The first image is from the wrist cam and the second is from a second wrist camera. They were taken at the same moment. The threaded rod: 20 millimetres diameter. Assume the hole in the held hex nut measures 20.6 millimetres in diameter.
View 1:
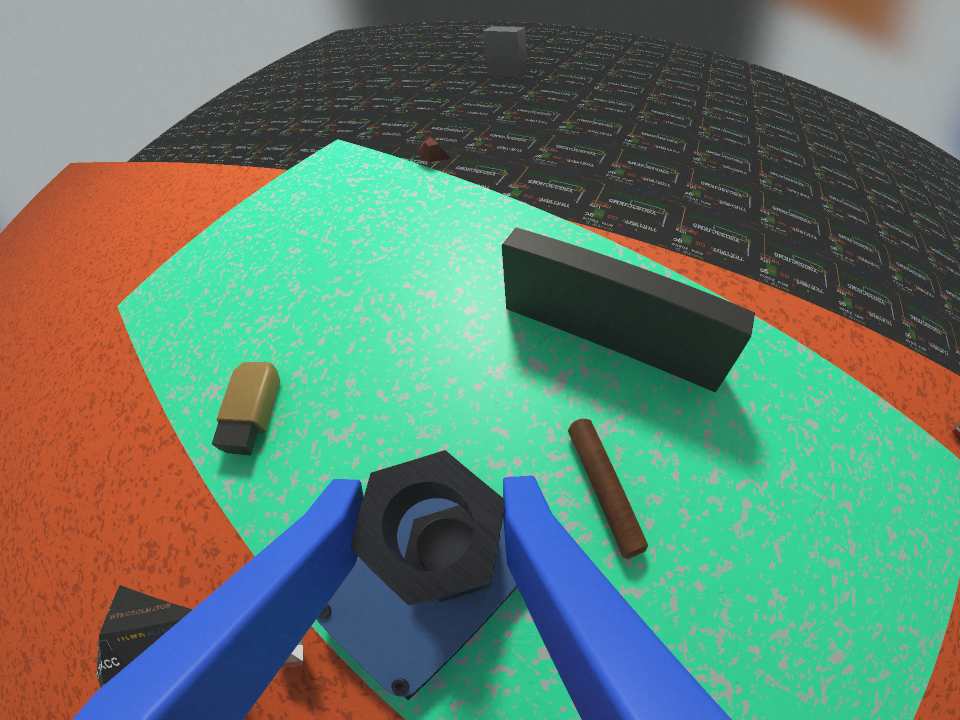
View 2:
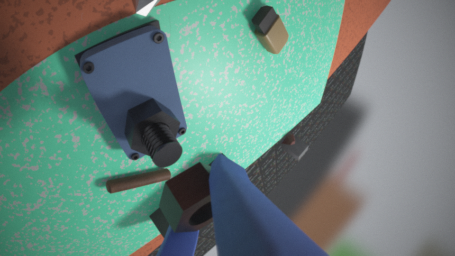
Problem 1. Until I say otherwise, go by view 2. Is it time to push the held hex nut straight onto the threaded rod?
Yes. It's lined up and straight, so push it straight on.
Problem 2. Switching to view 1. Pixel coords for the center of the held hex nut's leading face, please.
(436, 536)
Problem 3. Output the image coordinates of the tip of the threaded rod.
(445, 546)
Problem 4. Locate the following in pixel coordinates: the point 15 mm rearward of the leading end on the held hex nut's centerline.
(428, 527)
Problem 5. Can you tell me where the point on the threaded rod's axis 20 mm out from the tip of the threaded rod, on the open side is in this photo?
(438, 537)
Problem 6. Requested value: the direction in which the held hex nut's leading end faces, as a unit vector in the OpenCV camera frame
[0.03, 0.51, 0.86]
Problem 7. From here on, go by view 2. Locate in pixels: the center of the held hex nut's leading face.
(189, 187)
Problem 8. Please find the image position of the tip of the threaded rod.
(168, 156)
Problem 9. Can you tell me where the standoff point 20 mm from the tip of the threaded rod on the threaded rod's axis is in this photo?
(184, 180)
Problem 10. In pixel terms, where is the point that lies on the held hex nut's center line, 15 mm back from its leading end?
(204, 209)
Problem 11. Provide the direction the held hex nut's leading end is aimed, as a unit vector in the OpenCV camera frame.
[-0.59, -0.57, 0.57]
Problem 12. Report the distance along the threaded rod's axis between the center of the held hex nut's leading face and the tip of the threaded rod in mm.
24.7 mm
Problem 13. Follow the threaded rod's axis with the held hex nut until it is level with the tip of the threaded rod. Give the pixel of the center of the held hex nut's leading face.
(168, 156)
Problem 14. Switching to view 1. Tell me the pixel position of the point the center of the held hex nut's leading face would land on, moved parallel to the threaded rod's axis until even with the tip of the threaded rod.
(445, 546)
